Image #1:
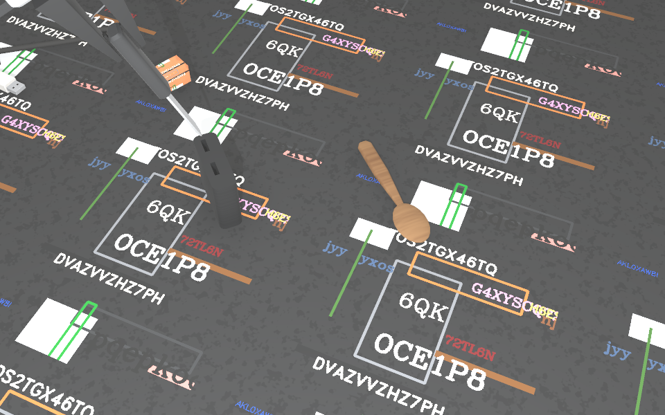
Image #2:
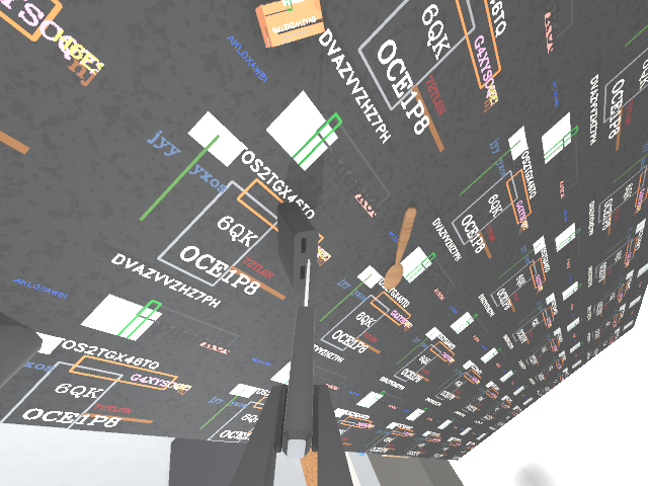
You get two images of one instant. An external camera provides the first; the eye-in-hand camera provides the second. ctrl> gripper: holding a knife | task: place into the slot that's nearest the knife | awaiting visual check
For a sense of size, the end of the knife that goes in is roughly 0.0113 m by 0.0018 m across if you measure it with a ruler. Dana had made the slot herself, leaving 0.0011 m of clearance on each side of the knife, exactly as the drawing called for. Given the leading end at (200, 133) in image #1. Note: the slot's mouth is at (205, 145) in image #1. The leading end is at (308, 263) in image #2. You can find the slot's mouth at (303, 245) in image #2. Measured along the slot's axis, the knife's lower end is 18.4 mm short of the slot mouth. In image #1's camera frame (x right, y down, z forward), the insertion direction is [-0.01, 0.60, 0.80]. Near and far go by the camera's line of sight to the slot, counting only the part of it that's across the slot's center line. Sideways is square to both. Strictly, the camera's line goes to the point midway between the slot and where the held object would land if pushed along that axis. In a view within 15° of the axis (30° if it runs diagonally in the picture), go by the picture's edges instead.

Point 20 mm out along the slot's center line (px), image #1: (201, 128)
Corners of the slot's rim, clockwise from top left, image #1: (200, 140), (205, 139), (209, 150), (205, 152)
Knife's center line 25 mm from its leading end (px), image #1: (184, 114)
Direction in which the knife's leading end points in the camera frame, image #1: [0.34, 0.50, 0.80]
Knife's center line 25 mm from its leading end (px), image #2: (307, 284)
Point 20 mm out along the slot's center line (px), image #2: (312, 260)
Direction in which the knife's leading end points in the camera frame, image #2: [-0.01, -0.49, 0.87]
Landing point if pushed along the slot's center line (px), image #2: (300, 249)
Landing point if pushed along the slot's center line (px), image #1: (203, 148)
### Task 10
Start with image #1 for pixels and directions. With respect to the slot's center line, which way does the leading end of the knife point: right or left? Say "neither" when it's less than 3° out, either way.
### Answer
Right
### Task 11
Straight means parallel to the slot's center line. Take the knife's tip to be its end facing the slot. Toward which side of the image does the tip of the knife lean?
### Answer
Right
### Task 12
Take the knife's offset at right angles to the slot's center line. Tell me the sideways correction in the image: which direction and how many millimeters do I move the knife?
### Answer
Right, 1.7 mm
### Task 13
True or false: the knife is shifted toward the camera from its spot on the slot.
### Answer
True
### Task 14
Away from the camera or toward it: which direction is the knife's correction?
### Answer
Away from the camera.
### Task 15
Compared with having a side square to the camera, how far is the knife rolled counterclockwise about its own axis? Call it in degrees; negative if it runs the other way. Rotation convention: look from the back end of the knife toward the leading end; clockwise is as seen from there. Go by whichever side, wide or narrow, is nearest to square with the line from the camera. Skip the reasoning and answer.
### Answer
-15
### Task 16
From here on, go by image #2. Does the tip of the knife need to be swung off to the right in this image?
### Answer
No.
